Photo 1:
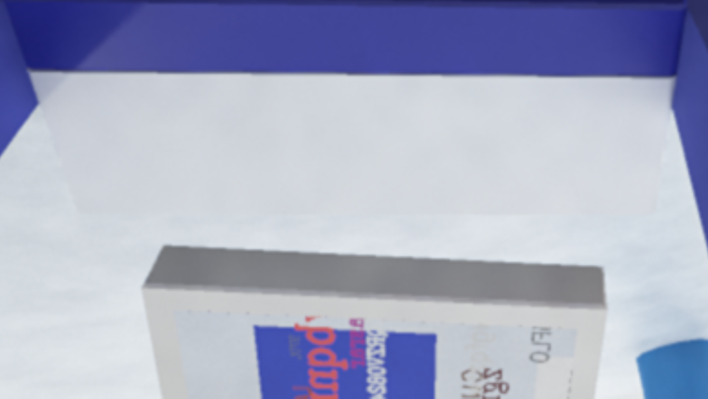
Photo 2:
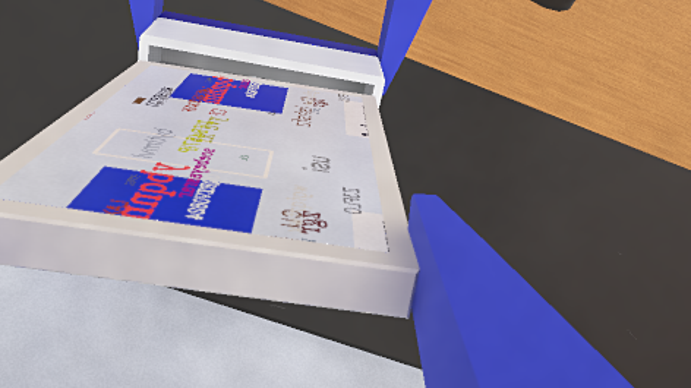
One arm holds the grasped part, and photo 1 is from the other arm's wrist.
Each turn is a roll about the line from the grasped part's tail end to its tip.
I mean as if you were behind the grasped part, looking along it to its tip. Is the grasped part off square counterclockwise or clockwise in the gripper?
clockwise
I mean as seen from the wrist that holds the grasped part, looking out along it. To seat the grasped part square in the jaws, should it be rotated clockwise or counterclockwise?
counterclockwise
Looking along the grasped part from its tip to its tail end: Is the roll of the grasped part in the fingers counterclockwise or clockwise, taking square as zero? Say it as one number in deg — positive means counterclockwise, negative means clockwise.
6
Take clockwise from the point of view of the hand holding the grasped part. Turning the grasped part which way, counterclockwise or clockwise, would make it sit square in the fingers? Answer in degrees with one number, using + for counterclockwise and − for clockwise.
6
